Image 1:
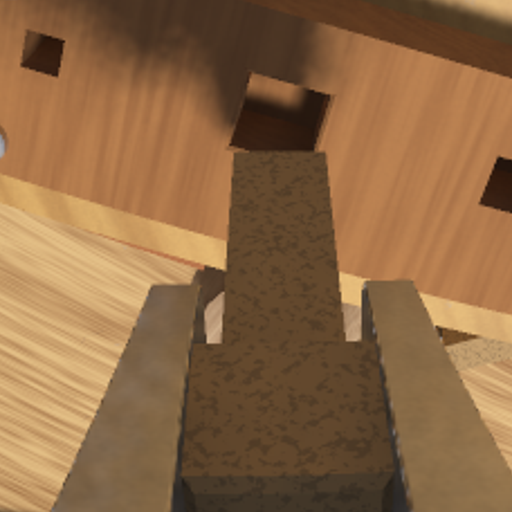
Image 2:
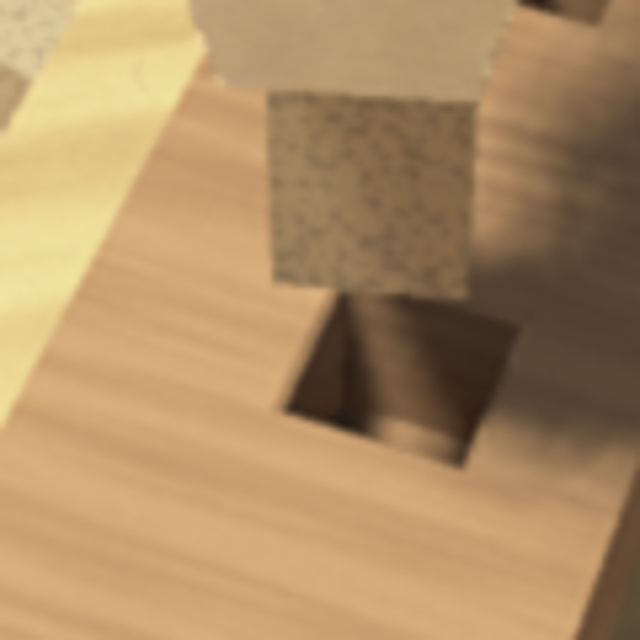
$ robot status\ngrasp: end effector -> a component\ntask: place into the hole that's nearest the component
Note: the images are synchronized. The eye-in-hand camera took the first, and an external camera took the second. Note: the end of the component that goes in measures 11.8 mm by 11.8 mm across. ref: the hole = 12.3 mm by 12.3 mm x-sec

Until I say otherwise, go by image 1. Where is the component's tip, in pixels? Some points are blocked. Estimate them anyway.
(280, 188)
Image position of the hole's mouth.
(278, 122)
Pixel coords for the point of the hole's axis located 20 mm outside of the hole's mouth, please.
(262, 188)
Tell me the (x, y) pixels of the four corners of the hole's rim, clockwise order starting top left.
(248, 73), (330, 96), (308, 169), (228, 146)
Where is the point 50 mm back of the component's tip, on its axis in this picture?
(287, 467)
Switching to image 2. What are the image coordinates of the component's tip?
(376, 217)
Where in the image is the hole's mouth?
(403, 363)
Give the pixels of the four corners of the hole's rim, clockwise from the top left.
(347, 268), (522, 321), (463, 463), (281, 407)
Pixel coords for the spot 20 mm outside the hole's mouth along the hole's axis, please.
(417, 153)
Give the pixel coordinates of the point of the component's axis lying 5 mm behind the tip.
(376, 169)
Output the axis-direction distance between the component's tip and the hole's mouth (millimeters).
15.9 mm
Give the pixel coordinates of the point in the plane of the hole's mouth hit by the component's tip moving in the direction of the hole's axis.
(367, 383)
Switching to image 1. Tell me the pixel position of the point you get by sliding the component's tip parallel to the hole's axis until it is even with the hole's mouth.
(291, 136)
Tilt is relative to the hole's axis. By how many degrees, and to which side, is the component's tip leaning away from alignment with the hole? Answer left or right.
7 degrees, left
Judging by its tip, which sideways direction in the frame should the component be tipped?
Right
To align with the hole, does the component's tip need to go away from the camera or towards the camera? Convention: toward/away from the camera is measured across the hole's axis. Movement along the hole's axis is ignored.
towards
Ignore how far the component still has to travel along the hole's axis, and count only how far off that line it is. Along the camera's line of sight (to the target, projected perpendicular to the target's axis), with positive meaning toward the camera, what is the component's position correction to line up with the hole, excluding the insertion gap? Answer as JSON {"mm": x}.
{"mm": 1.8}
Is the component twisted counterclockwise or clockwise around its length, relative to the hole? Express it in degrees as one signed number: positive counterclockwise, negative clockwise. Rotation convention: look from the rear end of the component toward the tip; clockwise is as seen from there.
15
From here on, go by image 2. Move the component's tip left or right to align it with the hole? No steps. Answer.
right
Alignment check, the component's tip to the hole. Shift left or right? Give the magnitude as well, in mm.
right, 2.3 mm
